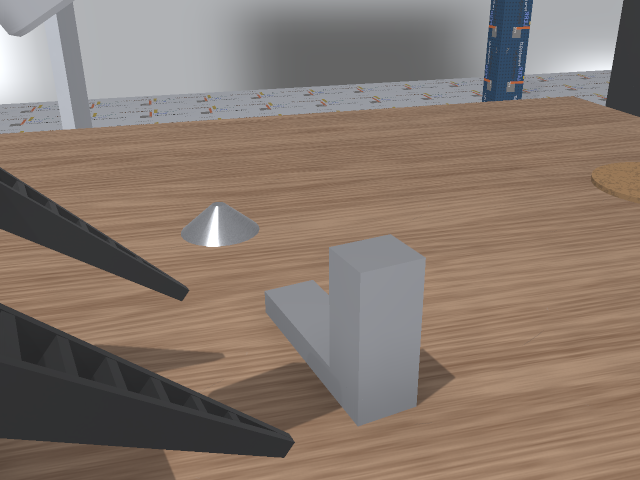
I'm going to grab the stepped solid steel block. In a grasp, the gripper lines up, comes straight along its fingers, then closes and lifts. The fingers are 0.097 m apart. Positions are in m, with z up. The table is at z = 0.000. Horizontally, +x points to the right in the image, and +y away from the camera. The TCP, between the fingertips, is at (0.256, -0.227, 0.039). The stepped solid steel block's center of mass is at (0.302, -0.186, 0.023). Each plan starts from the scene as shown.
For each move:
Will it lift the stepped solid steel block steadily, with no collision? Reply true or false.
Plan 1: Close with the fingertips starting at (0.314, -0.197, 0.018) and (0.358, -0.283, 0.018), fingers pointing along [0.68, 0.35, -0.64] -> false
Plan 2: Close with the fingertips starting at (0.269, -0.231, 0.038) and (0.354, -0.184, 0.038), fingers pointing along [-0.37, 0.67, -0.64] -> true
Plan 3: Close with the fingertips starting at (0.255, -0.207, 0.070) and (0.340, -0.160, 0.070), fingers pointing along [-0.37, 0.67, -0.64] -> false
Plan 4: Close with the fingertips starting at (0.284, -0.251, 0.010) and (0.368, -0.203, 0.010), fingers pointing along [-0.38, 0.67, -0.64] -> false
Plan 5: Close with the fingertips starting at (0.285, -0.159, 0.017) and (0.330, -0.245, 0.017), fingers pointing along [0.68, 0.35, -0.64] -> true
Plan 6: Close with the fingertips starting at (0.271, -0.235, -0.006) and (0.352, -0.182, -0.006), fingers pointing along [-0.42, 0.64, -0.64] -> false
